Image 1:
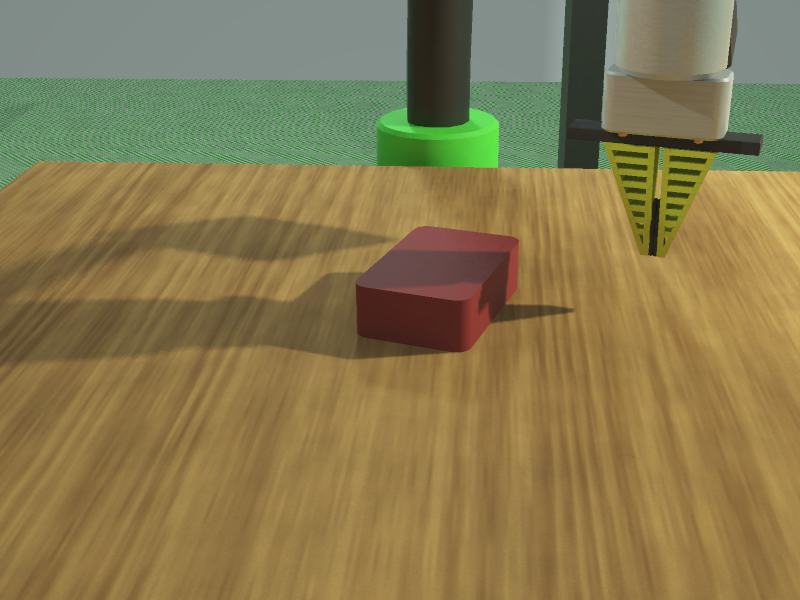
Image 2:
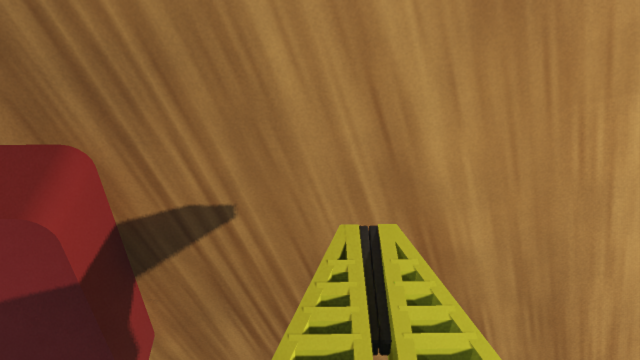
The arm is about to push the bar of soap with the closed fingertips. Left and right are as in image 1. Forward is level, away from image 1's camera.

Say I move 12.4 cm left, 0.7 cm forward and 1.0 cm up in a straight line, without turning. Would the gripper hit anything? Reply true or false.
false
